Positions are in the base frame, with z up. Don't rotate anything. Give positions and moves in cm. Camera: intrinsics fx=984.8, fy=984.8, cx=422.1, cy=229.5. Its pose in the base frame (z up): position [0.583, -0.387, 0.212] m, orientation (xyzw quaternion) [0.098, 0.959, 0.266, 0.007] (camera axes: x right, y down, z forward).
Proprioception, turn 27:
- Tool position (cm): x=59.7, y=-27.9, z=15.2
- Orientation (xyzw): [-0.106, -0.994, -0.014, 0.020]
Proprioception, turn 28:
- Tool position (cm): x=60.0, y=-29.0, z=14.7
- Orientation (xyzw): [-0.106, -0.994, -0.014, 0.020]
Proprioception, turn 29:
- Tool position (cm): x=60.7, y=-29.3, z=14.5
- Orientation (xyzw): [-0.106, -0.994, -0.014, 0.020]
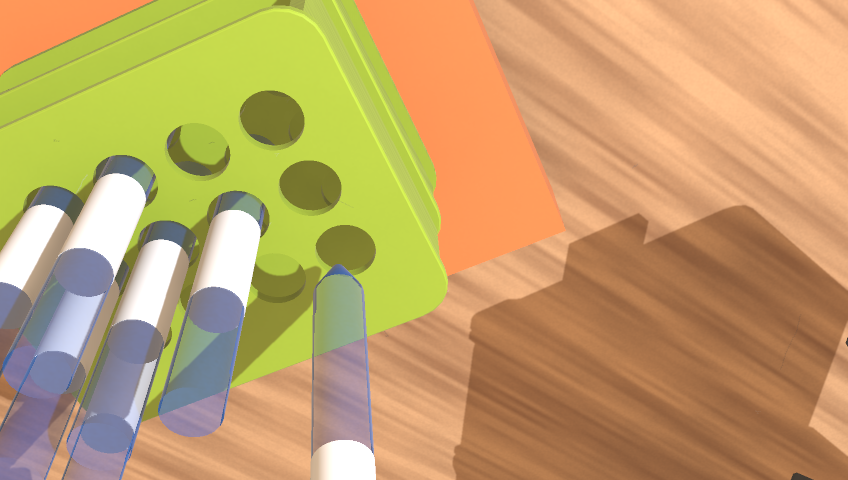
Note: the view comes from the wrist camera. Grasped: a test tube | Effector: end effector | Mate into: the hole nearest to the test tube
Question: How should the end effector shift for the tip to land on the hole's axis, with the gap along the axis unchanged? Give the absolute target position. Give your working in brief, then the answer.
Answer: Now at x=60.7, y=-29.3, z=14.5
Move by x=-0.1, y=0.0, z=0.0
x: 60.7 - 0.1 = 60.6
y: -29.3 + 0.0 = -29.3
z: 14.5 + 0.0 = 14.5
Answer: x=60.6, y=-29.3, z=14.5
